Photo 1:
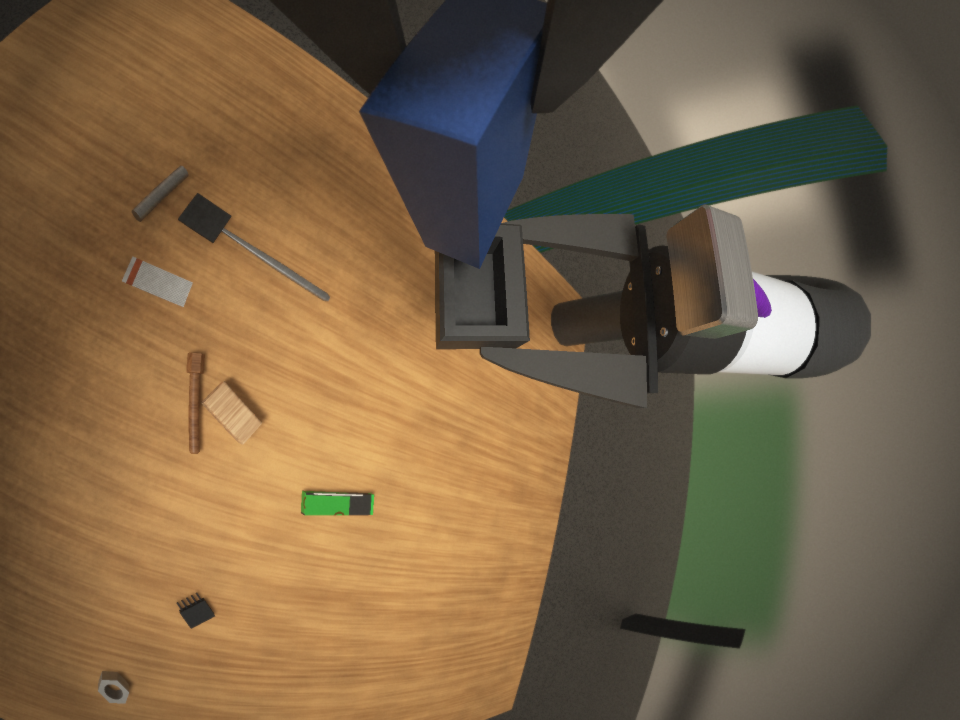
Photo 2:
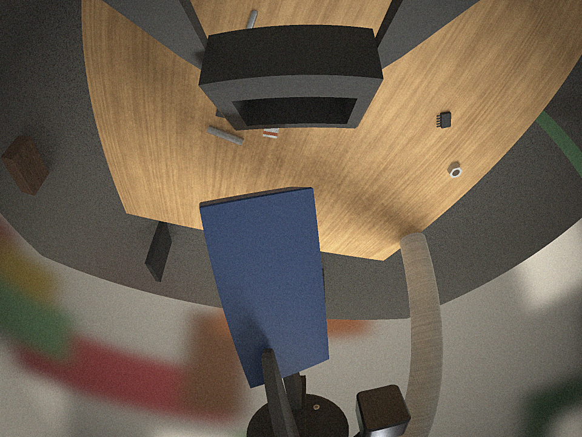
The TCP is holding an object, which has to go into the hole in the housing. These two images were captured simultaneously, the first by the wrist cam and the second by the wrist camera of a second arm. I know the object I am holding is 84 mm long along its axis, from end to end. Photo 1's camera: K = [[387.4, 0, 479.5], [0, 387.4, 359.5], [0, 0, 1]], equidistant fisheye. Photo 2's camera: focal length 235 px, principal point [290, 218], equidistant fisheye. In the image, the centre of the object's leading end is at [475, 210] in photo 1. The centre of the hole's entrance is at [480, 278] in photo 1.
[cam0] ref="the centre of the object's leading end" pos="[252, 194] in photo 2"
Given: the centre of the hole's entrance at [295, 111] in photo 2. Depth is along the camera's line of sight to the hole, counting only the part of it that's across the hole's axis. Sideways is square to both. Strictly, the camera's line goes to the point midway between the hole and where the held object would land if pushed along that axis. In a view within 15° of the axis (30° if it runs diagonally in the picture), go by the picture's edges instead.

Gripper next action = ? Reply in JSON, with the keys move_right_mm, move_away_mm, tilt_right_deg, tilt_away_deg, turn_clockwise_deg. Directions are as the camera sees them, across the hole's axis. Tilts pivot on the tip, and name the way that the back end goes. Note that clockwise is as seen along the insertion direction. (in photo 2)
{"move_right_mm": 15.7, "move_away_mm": -9.3, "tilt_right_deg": -8, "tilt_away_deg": -11, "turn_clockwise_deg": -25}
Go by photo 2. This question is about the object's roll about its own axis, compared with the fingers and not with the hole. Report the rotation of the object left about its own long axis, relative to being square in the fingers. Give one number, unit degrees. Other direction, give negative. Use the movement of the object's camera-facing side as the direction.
-25
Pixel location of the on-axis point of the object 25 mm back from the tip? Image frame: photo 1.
[474, 181]
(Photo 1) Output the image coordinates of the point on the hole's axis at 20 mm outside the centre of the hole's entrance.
[489, 261]
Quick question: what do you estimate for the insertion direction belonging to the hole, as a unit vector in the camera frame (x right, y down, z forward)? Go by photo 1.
[-0.19, 0.13, 0.97]
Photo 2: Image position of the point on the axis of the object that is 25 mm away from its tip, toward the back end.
[262, 256]
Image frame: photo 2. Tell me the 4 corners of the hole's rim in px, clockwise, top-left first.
[231, 101], [357, 98], [346, 124], [246, 125]
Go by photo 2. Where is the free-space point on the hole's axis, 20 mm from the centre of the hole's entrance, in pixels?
[295, 163]
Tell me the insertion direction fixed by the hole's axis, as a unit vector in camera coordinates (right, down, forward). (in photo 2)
[0.00, -1.00, 0.00]
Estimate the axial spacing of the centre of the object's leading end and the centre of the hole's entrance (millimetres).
30
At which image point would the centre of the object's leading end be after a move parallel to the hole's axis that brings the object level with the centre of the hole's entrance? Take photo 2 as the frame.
[254, 121]
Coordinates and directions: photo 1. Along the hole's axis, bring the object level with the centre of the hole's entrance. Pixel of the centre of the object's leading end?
[463, 243]
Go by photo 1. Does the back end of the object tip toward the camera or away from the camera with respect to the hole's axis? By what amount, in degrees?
11 deg toward
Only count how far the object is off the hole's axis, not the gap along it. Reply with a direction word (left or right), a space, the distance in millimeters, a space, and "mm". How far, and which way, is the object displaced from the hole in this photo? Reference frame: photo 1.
left 13 mm
